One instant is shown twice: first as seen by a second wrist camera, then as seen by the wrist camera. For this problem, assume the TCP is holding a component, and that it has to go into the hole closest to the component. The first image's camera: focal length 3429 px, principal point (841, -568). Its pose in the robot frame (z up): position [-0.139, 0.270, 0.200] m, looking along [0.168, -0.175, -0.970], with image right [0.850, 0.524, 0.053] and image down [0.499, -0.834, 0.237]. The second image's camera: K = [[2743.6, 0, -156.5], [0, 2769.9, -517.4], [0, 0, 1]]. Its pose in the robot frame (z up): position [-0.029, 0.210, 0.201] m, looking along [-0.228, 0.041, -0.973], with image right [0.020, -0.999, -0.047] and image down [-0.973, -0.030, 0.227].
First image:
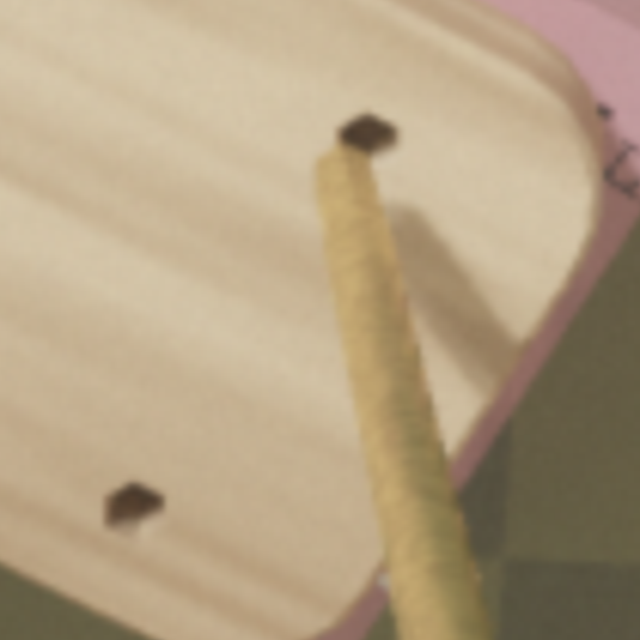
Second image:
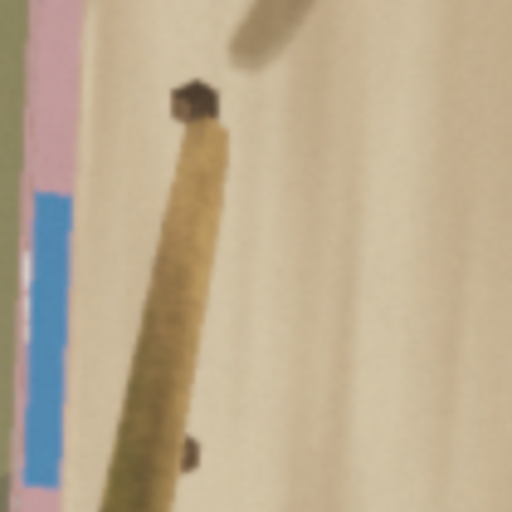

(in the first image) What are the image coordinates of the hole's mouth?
(367, 143)

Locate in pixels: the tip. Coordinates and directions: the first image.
(341, 172)

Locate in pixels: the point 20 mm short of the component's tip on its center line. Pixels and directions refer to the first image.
(376, 328)

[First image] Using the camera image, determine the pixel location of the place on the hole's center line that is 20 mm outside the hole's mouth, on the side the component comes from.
(333, 327)

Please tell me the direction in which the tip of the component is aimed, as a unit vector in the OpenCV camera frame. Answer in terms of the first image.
[-0.22, -0.16, 0.96]

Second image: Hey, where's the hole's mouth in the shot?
(195, 104)

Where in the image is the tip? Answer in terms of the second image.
(207, 140)

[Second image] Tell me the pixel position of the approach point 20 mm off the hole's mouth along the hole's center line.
(221, 255)

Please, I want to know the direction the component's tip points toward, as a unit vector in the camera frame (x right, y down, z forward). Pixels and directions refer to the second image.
[0.20, -0.12, 0.97]

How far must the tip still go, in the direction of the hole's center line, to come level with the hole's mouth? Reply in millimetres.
3.3 mm

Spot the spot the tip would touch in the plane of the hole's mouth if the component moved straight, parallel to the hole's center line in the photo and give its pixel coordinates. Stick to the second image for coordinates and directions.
(203, 118)

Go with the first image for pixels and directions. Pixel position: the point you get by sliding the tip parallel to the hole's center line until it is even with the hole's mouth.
(347, 144)

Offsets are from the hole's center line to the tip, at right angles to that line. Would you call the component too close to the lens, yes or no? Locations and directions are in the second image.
No

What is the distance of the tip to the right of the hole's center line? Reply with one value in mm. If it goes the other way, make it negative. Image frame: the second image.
0.4

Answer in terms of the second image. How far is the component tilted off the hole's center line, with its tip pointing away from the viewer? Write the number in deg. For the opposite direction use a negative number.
8

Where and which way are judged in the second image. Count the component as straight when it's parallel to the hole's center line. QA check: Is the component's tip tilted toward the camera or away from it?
The tip is tilted 8° away from the camera.

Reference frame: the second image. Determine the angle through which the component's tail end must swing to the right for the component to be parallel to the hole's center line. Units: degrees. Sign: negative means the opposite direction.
7

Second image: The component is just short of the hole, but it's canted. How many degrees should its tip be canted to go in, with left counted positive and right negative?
+7°

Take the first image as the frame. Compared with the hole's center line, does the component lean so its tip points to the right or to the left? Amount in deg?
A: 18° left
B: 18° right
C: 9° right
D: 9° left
D
